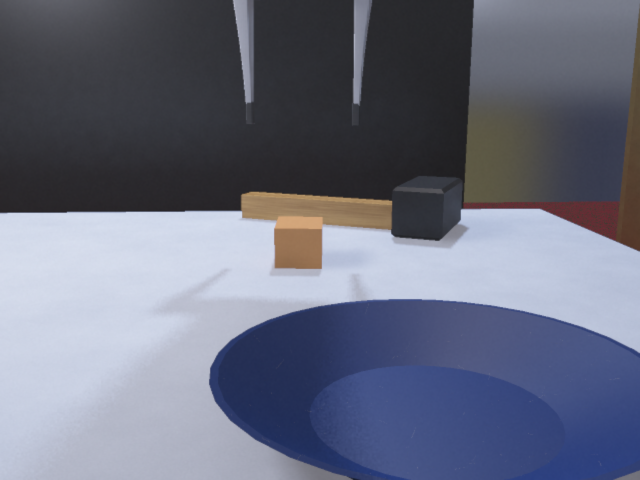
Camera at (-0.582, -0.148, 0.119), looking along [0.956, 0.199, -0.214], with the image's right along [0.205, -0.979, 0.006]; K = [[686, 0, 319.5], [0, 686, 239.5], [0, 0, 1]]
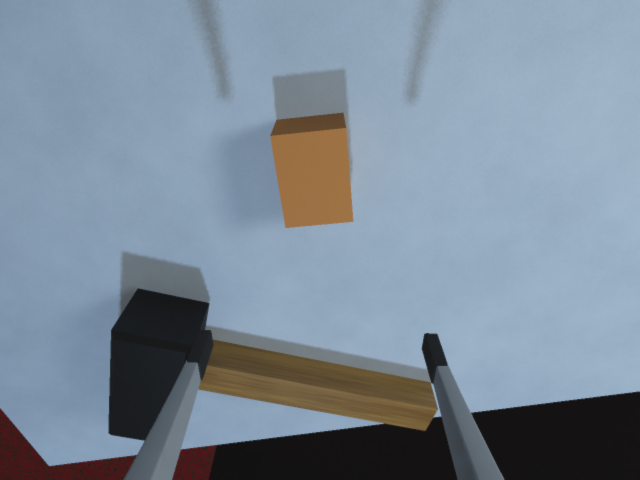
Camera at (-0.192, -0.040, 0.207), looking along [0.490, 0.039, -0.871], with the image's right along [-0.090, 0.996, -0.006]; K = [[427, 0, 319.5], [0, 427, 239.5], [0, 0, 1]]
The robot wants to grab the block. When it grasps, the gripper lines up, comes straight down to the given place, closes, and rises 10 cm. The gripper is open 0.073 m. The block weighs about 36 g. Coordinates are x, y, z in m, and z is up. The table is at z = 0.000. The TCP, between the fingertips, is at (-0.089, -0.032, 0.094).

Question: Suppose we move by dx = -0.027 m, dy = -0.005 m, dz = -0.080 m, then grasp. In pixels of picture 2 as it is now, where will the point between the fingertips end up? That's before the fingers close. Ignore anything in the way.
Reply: (313, 179)

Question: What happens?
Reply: It's held firmly, and lifts cleanly.

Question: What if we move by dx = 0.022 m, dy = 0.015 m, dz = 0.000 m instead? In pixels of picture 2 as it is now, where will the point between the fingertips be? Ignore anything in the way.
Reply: (352, 385)

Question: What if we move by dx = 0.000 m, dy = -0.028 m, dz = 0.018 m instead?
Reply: (227, 372)
